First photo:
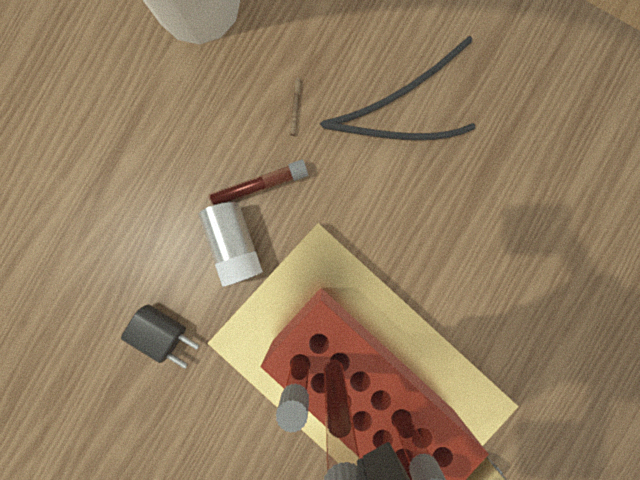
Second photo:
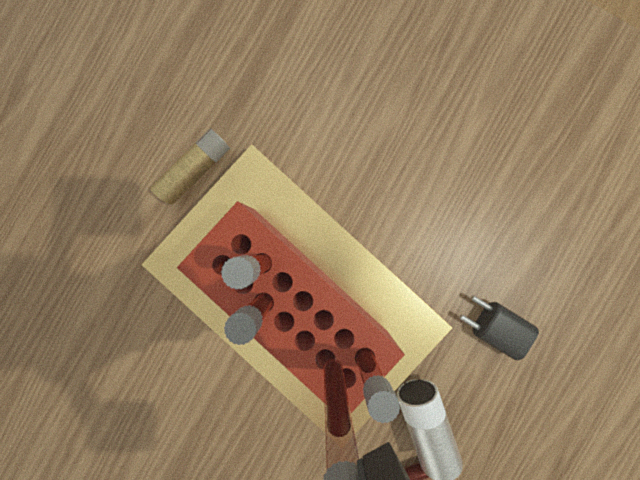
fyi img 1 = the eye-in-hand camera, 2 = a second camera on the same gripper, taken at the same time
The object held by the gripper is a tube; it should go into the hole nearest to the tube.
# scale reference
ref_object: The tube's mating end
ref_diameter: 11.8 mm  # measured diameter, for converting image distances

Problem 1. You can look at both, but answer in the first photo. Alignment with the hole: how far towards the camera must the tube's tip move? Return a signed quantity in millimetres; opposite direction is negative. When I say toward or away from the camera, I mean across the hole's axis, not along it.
-1.4
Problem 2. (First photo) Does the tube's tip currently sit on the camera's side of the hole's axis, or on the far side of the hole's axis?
camera's side
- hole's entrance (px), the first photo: (339, 362)
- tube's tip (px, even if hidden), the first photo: (333, 368)
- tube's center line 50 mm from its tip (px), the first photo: (340, 431)
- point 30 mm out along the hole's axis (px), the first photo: (344, 390)
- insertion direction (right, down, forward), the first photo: [0.00, 0.00, 1.00]
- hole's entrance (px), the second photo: (325, 359)
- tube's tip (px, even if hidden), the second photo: (333, 367)
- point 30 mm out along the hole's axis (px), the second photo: (326, 386)
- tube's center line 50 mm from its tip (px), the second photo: (339, 430)
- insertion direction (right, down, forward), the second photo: [0.00, 0.00, 1.00]
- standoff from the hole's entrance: 8.9 mm
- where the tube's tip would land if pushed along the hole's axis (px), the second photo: (332, 360)
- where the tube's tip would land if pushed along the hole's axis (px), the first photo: (332, 361)
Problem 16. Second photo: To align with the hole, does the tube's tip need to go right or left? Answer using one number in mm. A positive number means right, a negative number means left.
-4.4
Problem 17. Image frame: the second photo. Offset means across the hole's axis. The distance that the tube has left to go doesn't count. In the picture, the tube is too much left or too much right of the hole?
Too much right
